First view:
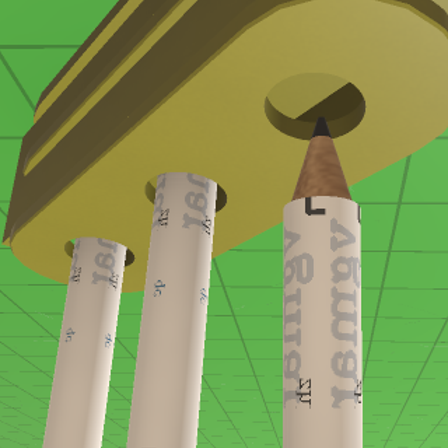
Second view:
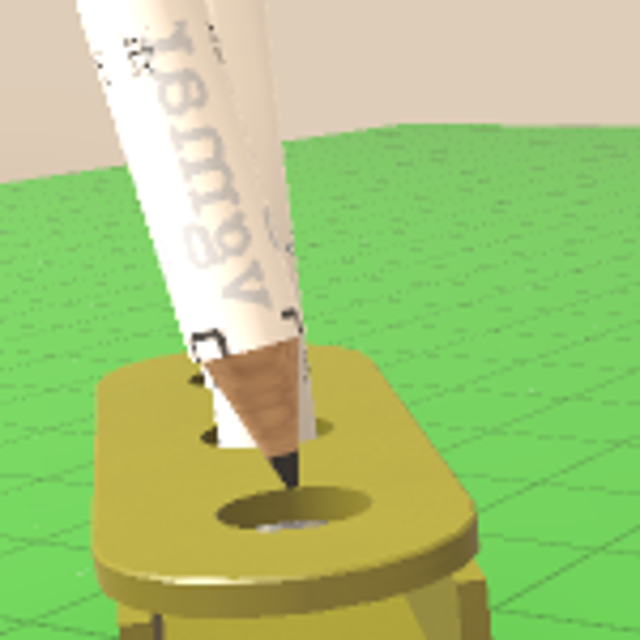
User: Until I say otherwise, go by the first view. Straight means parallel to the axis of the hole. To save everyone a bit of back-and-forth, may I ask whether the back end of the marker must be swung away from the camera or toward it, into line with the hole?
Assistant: Toward
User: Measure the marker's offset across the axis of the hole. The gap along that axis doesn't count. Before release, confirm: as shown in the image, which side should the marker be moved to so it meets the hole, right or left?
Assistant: Left
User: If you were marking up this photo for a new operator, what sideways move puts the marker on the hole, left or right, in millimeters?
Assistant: Left, 1.1 mm
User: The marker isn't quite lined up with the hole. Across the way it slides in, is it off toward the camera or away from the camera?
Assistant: toward
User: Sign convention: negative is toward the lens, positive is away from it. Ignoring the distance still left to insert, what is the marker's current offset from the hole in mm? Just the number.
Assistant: -1.0
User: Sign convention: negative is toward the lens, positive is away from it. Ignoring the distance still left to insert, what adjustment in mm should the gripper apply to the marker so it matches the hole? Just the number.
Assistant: 1.0
